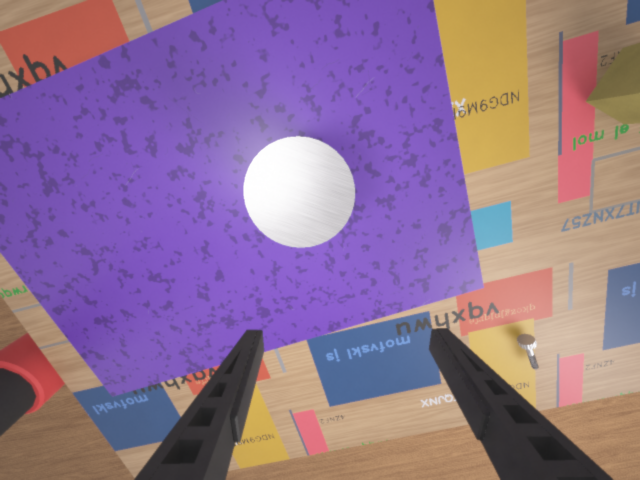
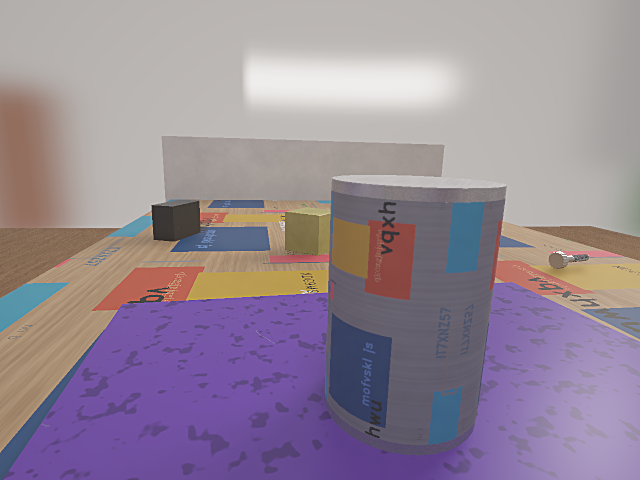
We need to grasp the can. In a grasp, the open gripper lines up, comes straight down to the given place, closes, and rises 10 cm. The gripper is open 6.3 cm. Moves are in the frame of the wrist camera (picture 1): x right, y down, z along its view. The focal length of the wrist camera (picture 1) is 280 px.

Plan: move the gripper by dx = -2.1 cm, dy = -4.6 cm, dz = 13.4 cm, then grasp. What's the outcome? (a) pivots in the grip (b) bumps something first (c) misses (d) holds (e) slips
e

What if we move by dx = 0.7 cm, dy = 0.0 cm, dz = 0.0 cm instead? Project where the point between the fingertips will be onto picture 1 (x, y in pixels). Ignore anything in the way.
(365, 339)

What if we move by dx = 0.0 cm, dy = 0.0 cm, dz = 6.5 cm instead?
(336, 301)

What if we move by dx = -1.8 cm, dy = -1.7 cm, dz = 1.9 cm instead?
(302, 287)

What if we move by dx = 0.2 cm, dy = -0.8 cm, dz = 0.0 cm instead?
(350, 317)
